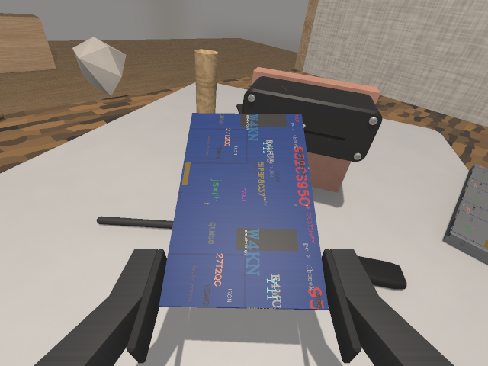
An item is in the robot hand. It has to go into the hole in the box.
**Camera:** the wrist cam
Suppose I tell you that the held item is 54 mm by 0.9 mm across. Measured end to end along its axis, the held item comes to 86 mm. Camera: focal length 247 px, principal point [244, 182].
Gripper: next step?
Swing the item's rear end 17° left and 21° towards the camera, pivoting on its tip. Twist it 3° clockwise, as seen from its rear end. Move the item 32.9 mm right and 15.8 mm away from the camera. Then push it straight in.
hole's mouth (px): [302, 131]
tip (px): [246, 113]
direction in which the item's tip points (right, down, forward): [0.02, -0.86, 0.50]
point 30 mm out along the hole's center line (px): [299, 152]
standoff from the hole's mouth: 40.5 mm
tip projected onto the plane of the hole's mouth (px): [261, 91]
